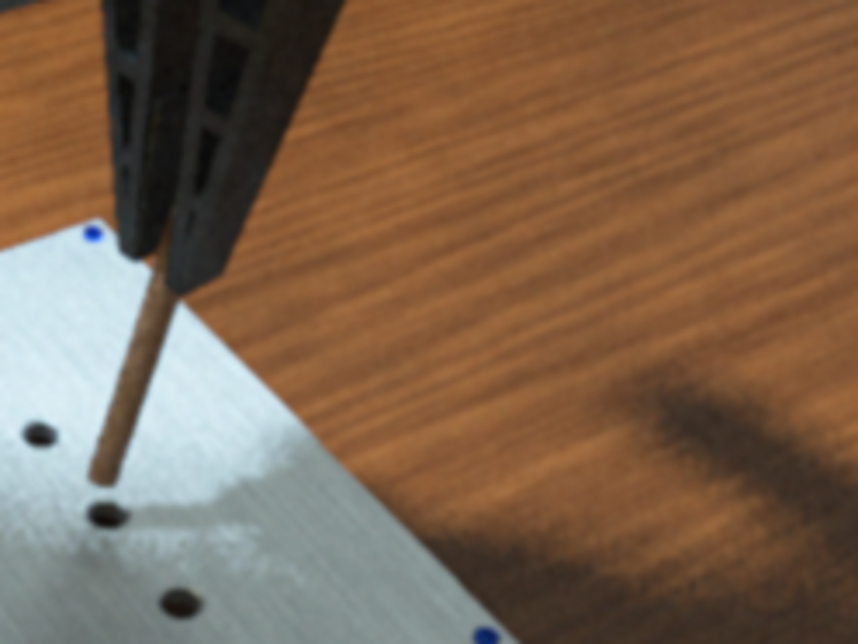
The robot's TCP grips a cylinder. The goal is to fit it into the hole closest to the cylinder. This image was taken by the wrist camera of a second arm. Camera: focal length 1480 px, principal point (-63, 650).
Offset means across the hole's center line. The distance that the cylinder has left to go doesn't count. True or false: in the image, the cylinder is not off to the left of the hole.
False
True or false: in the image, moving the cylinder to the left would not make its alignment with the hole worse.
False
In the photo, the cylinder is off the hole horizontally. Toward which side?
The left side
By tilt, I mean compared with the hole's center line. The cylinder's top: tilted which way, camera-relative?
Away from the camera.
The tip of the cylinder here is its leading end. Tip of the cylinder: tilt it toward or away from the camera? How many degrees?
Away, 12°
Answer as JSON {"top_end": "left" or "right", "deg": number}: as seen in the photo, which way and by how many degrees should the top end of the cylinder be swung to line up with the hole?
{"top_end": "left", "deg": 9}
